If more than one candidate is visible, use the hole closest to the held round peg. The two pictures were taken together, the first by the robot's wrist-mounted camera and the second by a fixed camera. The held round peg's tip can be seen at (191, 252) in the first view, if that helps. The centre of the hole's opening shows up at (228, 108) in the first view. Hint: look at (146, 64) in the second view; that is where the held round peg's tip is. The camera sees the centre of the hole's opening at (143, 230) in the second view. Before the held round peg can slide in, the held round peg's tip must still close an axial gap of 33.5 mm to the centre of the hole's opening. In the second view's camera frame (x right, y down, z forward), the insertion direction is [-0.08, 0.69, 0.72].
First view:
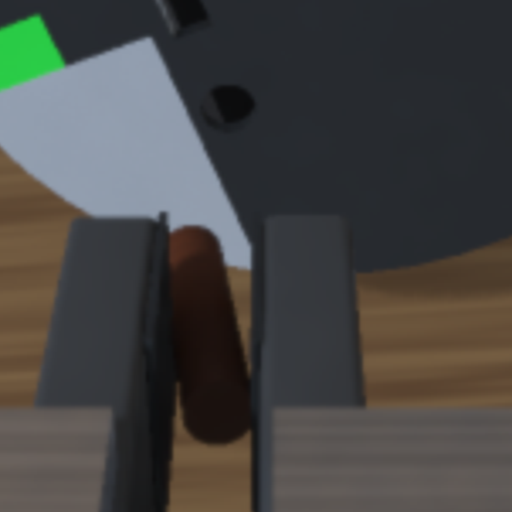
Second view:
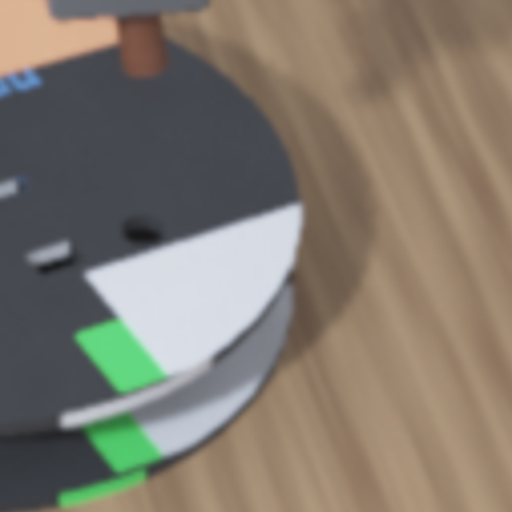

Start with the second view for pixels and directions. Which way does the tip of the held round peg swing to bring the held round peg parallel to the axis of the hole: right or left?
Left
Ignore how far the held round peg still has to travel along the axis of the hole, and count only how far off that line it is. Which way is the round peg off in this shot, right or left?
It's off to the left.
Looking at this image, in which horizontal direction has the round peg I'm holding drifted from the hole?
To the left.
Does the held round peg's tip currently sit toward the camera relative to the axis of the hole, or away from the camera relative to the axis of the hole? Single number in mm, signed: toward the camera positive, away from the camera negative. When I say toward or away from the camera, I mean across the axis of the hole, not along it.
3.4
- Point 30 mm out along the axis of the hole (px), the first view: (221, 244)
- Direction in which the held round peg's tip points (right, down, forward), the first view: [-0.12, -0.48, 0.87]
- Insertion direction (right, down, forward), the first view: [0.00, -0.63, 0.78]
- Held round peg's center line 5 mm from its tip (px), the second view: (140, 34)
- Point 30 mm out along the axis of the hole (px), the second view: (150, 70)
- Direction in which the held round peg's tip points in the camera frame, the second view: [0.11, 0.75, 0.65]
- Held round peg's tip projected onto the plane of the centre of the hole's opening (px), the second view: (137, 243)
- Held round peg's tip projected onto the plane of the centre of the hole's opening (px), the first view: (202, 99)
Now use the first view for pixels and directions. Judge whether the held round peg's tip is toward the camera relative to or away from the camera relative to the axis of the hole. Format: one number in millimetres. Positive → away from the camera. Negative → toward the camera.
-1.1
